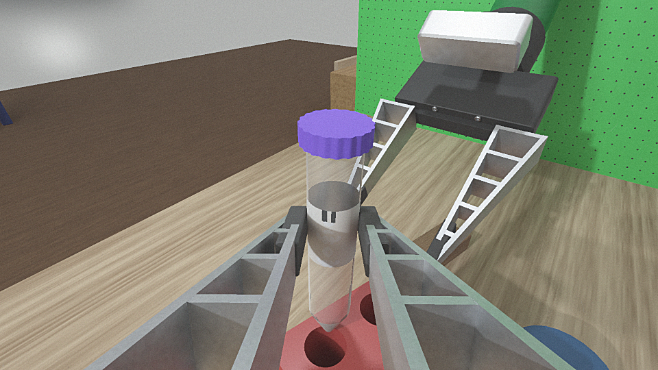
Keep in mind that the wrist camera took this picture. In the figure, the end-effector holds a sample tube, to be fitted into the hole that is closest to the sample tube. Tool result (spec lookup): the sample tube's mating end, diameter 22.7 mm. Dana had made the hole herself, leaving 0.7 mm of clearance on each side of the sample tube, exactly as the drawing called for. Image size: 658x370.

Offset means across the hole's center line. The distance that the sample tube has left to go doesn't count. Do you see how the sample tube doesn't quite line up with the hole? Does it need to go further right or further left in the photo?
It needs to go further left.

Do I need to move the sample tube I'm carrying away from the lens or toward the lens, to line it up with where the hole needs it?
I need to move it toward the lens.

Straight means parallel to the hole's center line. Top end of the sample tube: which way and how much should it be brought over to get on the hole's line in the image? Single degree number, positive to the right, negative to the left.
-2°
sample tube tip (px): (328, 327)
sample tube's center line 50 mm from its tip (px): (330, 268)
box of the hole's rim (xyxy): [304, 326, 346, 367]
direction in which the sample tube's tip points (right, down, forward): [-0.02, 0.84, 0.54]
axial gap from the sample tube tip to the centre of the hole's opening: 3.3 mm
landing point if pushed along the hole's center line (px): (328, 330)
